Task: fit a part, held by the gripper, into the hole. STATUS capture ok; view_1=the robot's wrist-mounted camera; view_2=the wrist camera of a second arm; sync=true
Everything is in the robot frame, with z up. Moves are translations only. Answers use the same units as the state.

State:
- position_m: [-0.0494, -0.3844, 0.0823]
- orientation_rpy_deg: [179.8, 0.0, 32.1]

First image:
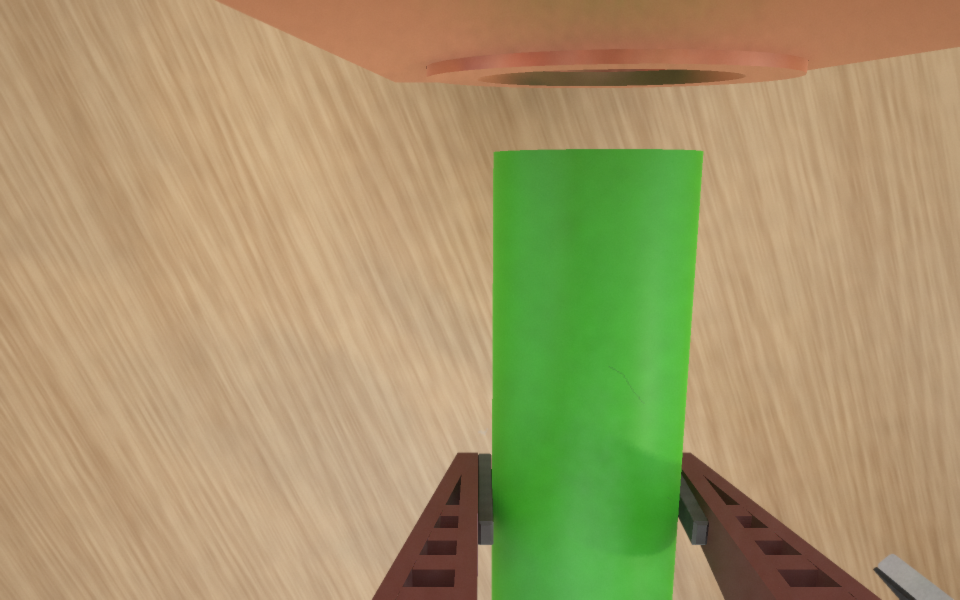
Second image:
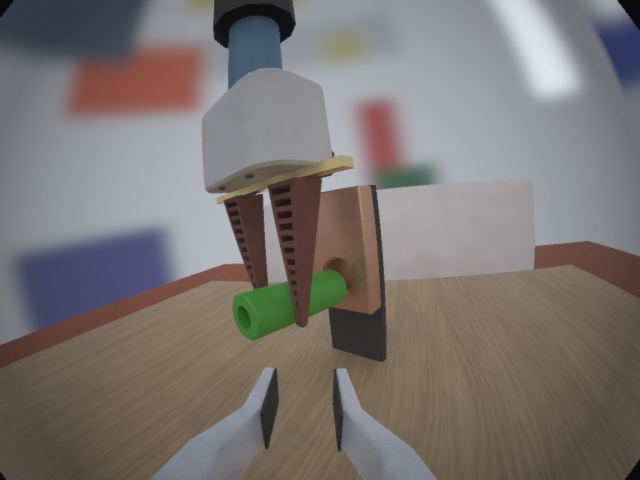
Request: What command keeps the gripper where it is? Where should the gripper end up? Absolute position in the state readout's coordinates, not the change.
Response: [-0.0494, -0.3844, 0.0823]
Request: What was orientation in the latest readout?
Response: [179.8, 0.0, 32.1]
